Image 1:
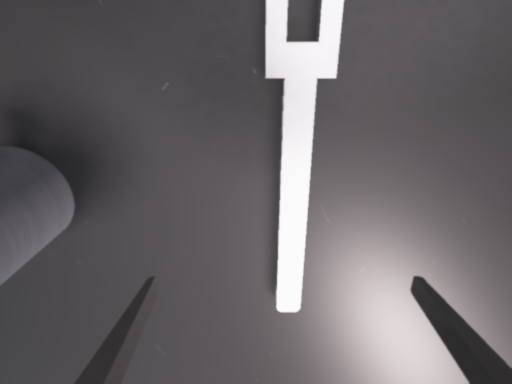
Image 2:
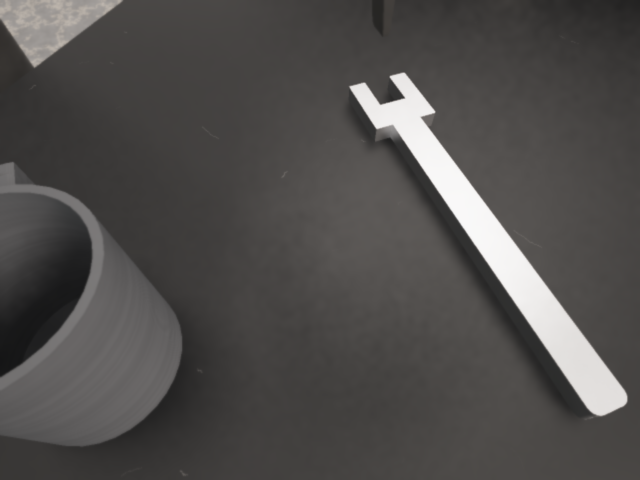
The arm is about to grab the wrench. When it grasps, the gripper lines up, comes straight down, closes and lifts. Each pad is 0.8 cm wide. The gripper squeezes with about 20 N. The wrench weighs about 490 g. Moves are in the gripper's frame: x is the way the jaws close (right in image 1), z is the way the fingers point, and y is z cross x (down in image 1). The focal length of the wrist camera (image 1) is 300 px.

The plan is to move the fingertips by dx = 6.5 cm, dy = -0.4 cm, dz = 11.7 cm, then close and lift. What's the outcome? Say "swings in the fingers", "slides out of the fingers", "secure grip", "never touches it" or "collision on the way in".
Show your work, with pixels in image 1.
Open fingertips: (295, 168) and (425, 167)
Their height above the table: 0.6 cm
Way in: a finger hits the wrench at (296, 175).
Answer: collision on the way in

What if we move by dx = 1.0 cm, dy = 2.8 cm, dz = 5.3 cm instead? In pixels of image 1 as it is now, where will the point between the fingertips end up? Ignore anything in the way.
(292, 258)

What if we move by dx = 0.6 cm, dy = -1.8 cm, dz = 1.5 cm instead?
(297, 221)

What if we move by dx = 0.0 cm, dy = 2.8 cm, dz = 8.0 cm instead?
(272, 234)

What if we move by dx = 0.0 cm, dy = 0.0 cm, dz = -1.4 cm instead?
(288, 313)
